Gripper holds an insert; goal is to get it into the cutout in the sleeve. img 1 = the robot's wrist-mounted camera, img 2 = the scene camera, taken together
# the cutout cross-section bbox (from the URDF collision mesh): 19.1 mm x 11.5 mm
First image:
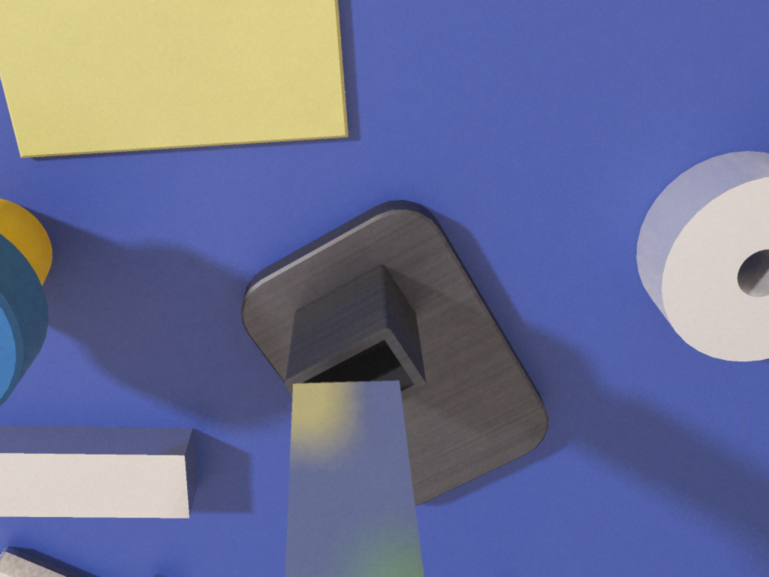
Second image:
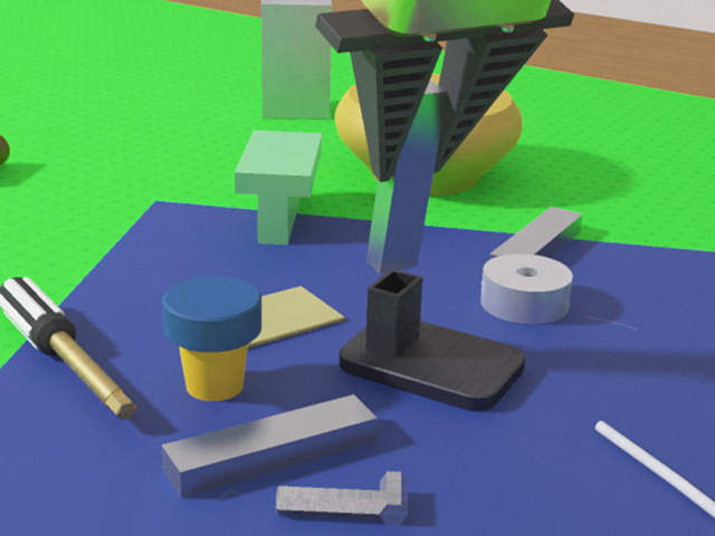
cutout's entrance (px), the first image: [356, 385]
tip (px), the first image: [346, 406]
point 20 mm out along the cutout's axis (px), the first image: [356, 448]
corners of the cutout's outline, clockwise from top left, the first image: [297, 385], [384, 339], [414, 384], [329, 428]
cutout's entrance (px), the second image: [395, 282]
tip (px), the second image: [391, 263]
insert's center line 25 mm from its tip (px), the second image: [400, 211]
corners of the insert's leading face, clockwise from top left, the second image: [366, 261], [403, 254], [417, 266], [379, 274]
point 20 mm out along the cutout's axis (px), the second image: [397, 239]
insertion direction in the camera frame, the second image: [-0.03, 0.91, 0.42]
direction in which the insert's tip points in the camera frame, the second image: [-0.12, 0.86, 0.50]
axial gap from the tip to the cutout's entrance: 8.6 mm
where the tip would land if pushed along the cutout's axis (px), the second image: [390, 282]
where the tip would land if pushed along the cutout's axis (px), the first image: [347, 380]
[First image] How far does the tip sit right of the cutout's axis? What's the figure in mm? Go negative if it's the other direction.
-1.7
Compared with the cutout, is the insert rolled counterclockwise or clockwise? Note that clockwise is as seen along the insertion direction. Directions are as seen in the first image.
clockwise
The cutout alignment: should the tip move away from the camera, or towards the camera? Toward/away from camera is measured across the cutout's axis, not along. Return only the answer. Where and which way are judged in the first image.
away
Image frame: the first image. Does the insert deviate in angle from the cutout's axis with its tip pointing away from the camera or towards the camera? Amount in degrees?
7° towards
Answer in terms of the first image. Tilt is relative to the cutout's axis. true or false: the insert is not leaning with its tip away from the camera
true
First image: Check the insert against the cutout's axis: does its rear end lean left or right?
right
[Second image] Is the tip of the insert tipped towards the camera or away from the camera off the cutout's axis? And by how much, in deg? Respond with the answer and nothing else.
5° away
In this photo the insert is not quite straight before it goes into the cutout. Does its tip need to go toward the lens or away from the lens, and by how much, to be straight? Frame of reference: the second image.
Toward the lens, 5°
